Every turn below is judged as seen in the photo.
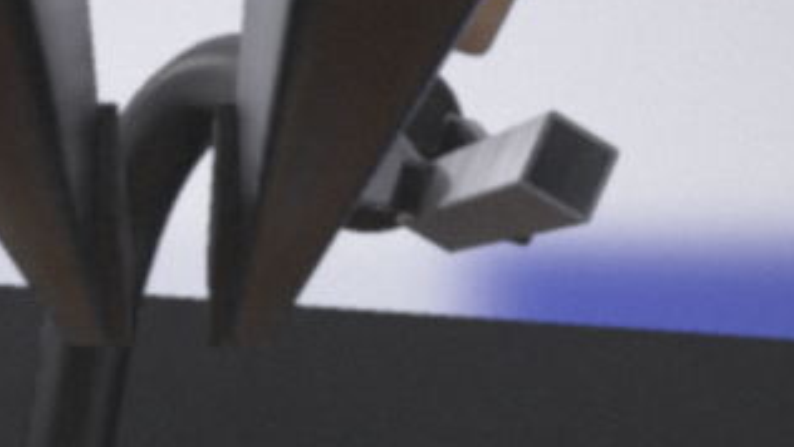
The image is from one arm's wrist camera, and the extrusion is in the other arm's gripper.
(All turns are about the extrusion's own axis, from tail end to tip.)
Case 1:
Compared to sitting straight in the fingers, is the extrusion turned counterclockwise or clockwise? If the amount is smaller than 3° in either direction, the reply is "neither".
clockwise
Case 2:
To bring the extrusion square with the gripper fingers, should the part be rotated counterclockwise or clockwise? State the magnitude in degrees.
counterclockwise, 13.0°
